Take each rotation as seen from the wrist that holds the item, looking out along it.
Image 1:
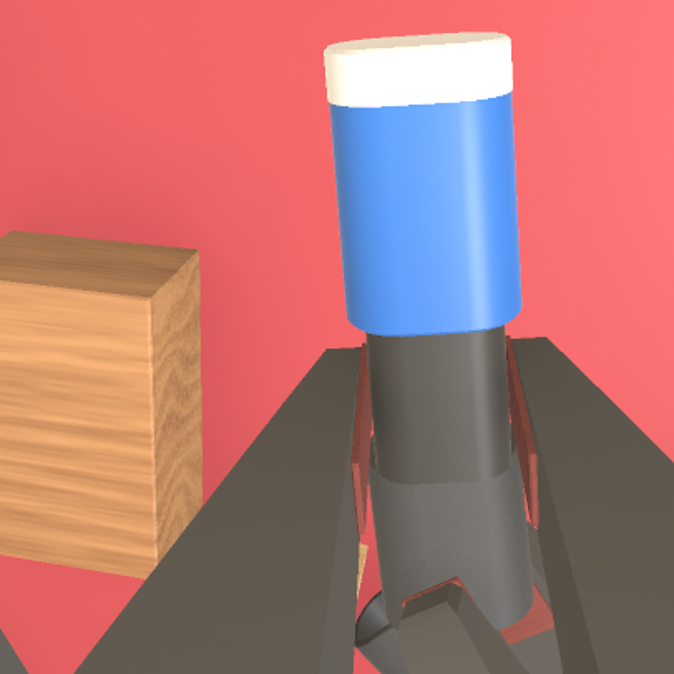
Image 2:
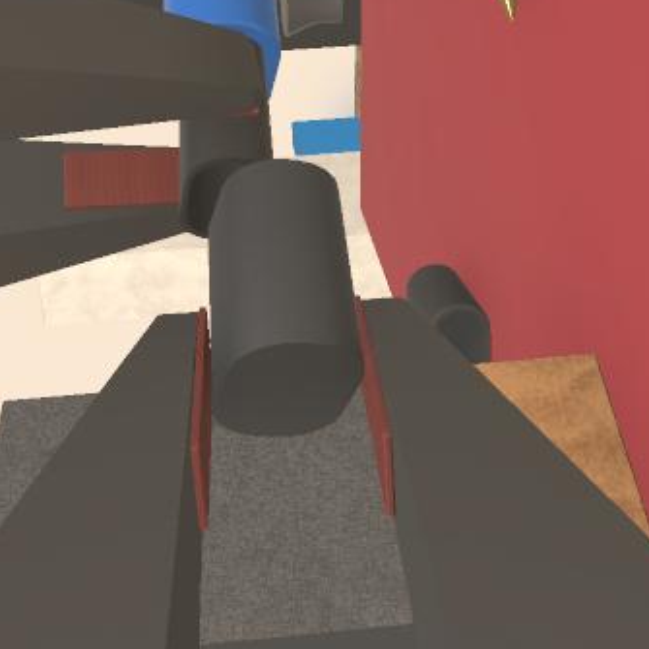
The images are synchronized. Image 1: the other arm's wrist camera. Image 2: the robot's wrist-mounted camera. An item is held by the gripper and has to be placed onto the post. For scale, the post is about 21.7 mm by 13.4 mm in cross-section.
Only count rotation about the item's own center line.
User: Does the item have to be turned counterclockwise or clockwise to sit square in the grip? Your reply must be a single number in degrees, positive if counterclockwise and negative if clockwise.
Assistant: 16
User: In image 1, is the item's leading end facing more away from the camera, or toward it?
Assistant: toward
